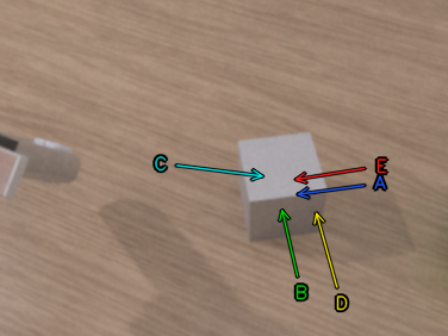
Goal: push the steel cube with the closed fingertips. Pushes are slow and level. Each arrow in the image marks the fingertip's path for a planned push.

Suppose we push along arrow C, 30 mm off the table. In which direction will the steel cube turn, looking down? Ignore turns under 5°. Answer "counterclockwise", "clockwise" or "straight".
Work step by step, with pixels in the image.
The push goes from [176, 165] to [262, 176].
In the image, it goes mostly right.
The center of mass is at [279, 187]. Projected to the push's height, it's at [280, 177].
The push's line passes through the center of mass.
Pushing right, through the center of mass, slides it with almost no turn.
Answer: straight
